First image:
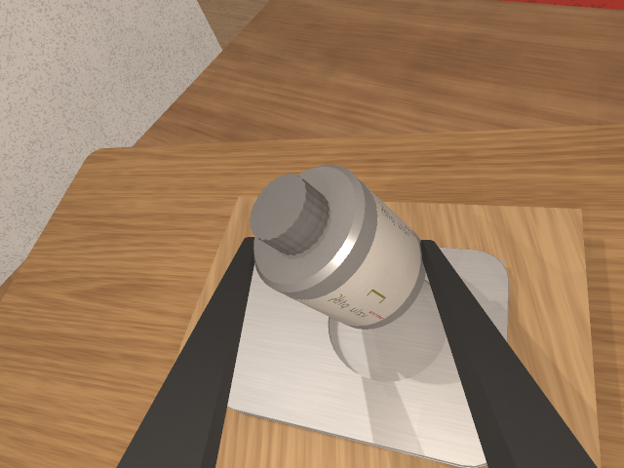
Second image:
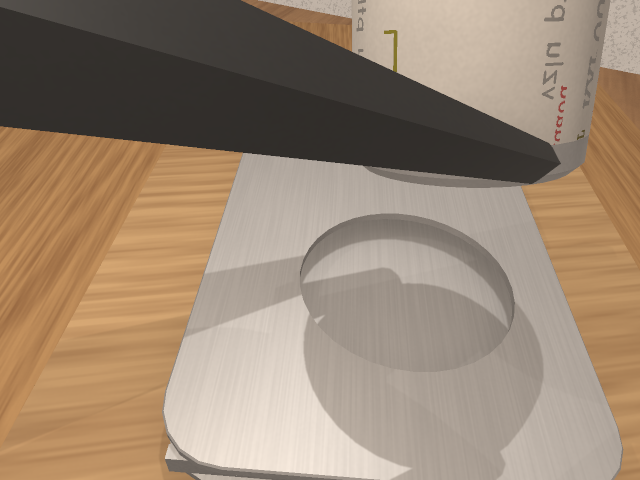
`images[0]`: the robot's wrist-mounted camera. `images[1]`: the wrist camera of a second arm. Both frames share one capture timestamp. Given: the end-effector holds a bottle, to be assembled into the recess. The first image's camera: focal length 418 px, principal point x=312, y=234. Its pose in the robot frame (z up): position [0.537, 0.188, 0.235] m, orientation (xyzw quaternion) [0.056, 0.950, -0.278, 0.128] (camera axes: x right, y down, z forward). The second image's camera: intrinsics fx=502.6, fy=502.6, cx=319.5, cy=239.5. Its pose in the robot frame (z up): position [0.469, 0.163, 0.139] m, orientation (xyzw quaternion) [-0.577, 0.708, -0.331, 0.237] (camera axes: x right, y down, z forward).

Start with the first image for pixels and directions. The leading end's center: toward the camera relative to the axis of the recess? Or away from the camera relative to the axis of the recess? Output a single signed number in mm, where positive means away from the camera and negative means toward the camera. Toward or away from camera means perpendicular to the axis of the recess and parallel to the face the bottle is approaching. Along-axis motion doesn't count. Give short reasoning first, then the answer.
The first image: leading end at x=374, y=274, recess at x=385, y=320
The second image: leading end at x=462, y=161, recess at x=405, y=280
Let g be the gap along the axis, d the offset away from the first image's camera, and s the offset to the right in the first image
s ≈ 2.3 mm
In the first image it looks 18.8 mm out along the axis: 0.36 g + 0.93 d - 0.01 s = 18.8
In the second image it looks 27.8 mm out along the axis: 0.71 g + 0.46 d - 0.54 s = 27.8
Solving: g = 37.1 mm, d = 5.9 mm
=> 5.9
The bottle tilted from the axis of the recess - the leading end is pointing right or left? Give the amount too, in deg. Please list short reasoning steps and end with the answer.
Leading end at x=374, y=274
50 mm back along its center line: x=297, y=220
If it were straight, that would be at x=349, y=204
The difference has a component of 55.7 px left
At about 3.12 px/mm, that's 55.7 / 3.12 = 17.9 mm
Its back end leans asin(17.9 / 50) = 21° that way, so its leading end points right
=> right, 21 deg
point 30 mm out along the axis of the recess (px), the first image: x=376, y=295
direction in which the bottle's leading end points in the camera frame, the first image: [0.61, 0.42, 0.68]
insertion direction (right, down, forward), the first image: [0.27, 0.51, 0.81]
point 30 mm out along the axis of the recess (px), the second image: x=427, y=188
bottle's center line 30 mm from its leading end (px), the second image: x=472, y=9
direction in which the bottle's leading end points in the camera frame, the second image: [0.03, 0.93, 0.36]
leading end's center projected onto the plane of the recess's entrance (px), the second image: x=429, y=280
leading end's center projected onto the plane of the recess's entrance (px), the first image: x=386, y=307
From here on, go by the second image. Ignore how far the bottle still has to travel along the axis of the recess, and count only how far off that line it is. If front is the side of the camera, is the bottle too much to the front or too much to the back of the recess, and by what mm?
Too much to the back, 2.2 mm.
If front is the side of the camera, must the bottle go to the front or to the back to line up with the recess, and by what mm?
To the front, 2.2 mm.
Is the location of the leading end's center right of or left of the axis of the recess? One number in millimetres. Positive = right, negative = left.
5.9
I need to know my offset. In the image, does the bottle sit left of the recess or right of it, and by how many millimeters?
Right of it, 5.9 mm
